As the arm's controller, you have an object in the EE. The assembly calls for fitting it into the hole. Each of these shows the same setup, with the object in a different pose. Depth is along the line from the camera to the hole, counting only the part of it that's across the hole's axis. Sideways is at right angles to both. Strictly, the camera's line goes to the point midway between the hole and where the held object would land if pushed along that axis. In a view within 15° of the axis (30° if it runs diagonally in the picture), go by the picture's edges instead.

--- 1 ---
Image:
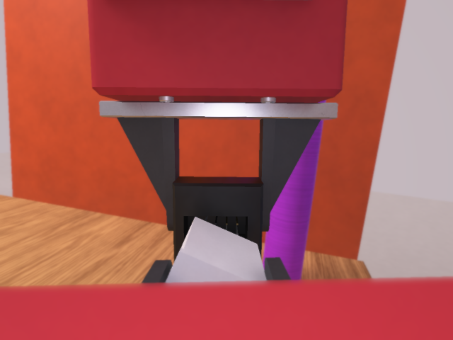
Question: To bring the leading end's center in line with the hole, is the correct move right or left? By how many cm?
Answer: 0.20 cm left
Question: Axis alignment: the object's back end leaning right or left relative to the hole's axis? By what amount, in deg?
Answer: 0 degrees
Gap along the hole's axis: 0.92 cm

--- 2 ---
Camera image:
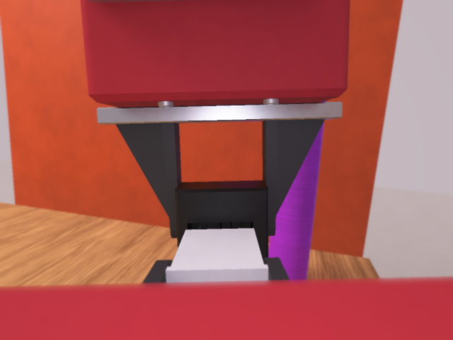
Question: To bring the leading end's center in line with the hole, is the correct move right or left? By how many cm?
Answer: 0.00 cm
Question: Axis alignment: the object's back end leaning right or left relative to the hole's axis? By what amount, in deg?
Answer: 0 degrees
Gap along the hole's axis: 0.59 cm

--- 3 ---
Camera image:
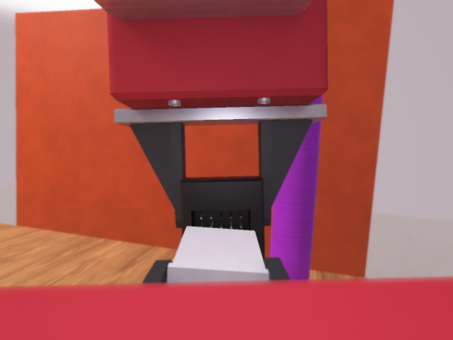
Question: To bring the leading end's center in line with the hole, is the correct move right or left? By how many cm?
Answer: 0.01 cm right
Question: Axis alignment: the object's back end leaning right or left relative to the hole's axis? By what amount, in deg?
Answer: 0 degrees
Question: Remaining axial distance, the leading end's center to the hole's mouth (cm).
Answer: Hard to tell from nearly end-on: probably 1.30 to 2.60 cm. A look from the side would settle it.

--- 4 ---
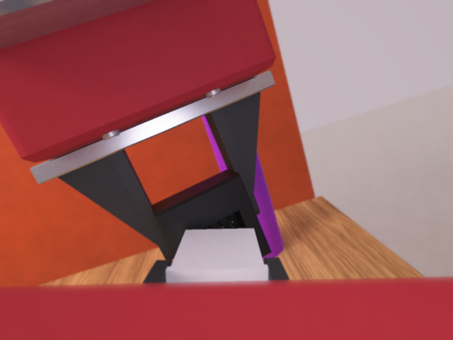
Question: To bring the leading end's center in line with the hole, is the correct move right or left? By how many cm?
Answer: 0.02 cm left
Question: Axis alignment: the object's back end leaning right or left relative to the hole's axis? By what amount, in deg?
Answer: 16 degrees left
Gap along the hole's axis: 0.55 cm

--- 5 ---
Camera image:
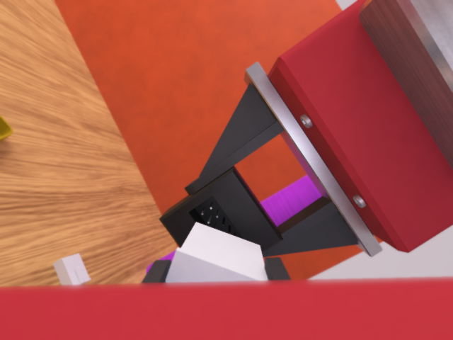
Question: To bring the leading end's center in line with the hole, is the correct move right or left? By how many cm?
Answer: 0.22 cm left
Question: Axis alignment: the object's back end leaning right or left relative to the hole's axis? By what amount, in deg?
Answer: 2 degrees left
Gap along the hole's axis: 1.00 cm

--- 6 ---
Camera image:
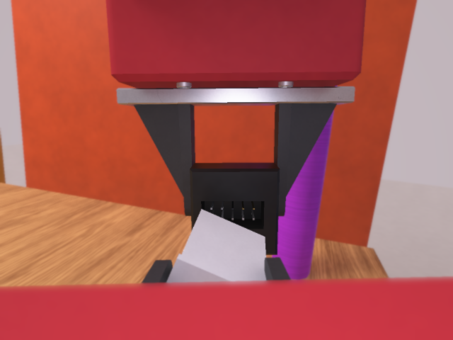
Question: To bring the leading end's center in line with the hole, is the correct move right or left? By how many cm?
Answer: 0.18 cm right
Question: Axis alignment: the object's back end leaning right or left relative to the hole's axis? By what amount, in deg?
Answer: 4 degrees left
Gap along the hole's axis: 1.23 cm

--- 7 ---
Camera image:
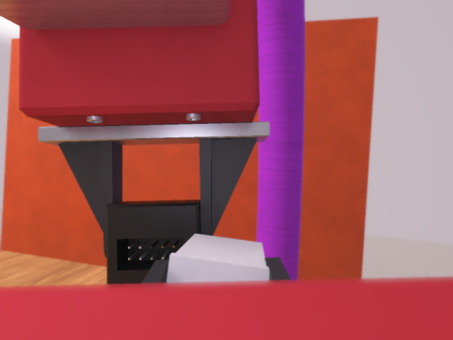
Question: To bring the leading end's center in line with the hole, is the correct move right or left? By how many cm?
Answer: 2.41 cm left
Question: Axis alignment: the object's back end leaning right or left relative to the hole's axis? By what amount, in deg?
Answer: 4 degrees left
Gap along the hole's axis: 0.37 cm

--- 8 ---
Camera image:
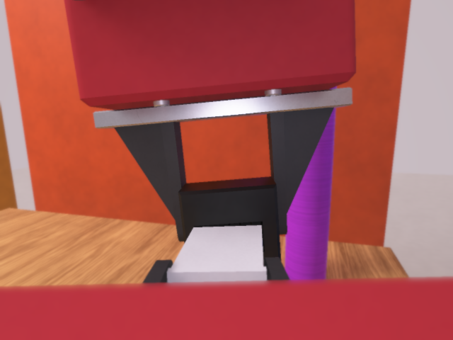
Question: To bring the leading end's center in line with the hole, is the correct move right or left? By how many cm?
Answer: 0.03 cm right
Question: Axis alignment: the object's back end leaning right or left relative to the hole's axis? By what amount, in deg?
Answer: 4 degrees left
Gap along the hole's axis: 0.11 cm
